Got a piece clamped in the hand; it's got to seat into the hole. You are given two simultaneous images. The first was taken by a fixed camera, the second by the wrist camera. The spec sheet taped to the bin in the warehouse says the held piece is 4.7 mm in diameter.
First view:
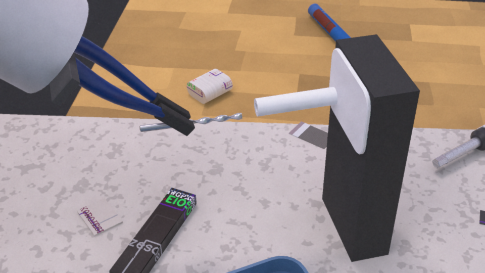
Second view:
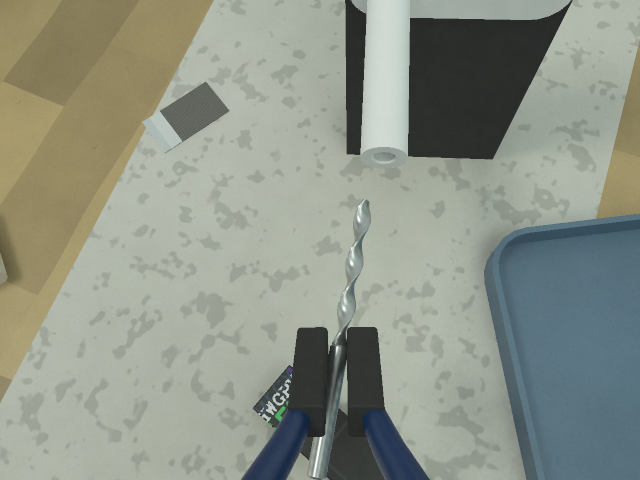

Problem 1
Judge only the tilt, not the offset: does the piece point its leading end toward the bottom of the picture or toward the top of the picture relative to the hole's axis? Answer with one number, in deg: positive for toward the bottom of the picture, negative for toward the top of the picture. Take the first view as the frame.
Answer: 1

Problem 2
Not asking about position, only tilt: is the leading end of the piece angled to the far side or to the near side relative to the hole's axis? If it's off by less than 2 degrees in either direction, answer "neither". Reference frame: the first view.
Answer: Near side

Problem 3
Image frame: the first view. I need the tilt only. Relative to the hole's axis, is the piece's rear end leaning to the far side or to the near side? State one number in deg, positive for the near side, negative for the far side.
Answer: -8

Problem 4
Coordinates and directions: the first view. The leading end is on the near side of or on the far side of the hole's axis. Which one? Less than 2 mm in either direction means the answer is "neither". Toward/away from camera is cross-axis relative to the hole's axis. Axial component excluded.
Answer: Far side

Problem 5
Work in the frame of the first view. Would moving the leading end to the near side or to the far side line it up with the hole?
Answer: Near side

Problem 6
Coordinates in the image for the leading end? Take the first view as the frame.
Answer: (242, 115)

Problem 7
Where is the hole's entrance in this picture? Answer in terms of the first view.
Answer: (256, 107)

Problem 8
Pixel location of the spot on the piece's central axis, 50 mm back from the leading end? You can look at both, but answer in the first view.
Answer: (168, 125)

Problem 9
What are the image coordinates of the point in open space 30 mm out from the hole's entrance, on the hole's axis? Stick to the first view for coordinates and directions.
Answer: (212, 114)

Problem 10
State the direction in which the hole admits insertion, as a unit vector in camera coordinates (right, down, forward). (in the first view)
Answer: [0.97, -0.15, 0.17]

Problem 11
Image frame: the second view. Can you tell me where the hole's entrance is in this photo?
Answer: (384, 158)

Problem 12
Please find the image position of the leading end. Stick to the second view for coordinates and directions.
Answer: (365, 201)

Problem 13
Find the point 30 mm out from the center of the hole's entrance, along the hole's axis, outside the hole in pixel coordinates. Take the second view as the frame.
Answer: (380, 270)

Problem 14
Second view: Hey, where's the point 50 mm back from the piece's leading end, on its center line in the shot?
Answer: (331, 393)

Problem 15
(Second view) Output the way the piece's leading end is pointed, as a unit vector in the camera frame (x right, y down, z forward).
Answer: [0.19, -0.95, 0.26]

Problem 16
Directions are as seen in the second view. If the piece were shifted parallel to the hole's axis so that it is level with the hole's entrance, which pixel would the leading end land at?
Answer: (366, 171)

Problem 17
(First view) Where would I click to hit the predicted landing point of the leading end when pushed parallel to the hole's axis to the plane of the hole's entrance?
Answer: (254, 114)

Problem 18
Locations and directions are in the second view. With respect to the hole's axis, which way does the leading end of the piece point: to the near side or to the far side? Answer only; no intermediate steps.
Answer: Near side

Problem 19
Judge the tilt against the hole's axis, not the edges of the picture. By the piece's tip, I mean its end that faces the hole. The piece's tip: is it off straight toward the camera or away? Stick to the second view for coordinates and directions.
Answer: Toward, by 4°.
